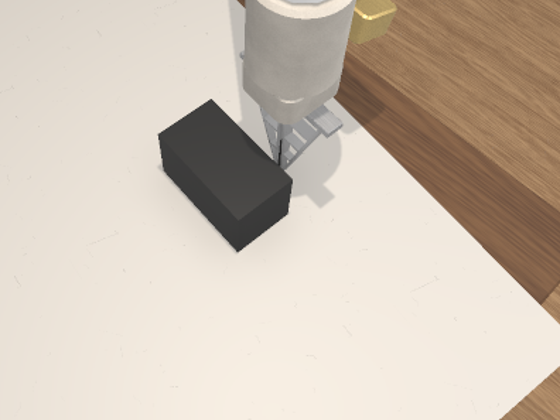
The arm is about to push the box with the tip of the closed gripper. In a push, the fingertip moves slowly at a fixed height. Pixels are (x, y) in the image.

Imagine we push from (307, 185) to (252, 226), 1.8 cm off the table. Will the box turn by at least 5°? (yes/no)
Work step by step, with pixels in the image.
In the image, it goes mostly left.
The center of mass is at (224, 175). Projected to the push's height, it's at (224, 180).
The push's line passes below the center of mass.
Pushing left, below the center of mass, turns it clockwise.
Answer: yes
